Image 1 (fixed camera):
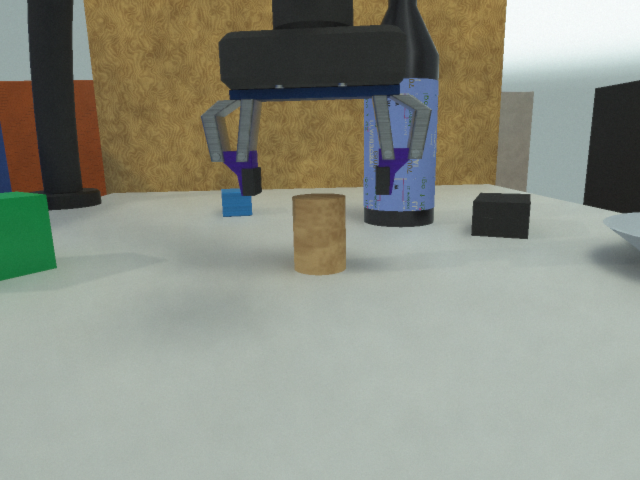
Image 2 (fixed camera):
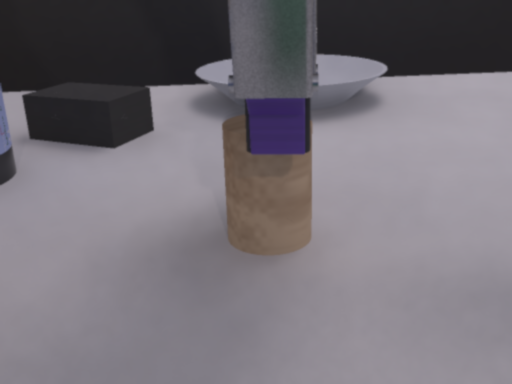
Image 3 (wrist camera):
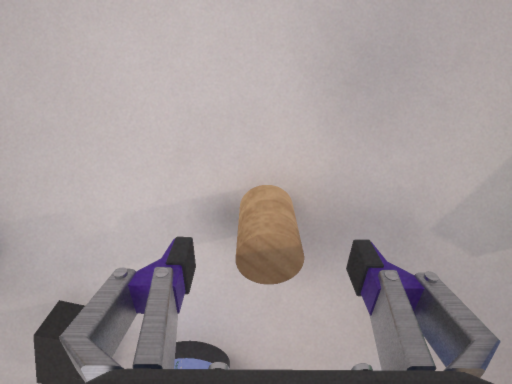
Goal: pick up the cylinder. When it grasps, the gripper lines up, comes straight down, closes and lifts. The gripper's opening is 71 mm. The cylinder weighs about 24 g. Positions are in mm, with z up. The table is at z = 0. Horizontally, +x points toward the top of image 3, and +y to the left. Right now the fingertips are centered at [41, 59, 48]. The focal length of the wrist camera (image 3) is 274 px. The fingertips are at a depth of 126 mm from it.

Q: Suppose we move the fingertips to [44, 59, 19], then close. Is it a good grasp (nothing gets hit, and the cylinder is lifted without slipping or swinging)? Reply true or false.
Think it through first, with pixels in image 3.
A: Open fingertips: [203, 210] and [333, 212]
Their height above the table: 19 mm
Way in: clear.
The fingers overlap it by 27 mm from their tips.
Width at the pads: 32 mm
Once gripped, the pads press on it about 5° from head-on.
Weight: about 24 g
Center of mass: [267, 230], 11 mm horizontally from the middle of where it's gripped
The pads can hold that.
Answer: true

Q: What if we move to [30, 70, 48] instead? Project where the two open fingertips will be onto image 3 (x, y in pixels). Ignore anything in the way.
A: [172, 269] and [321, 270]

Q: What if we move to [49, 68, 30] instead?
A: [181, 215] and [322, 217]
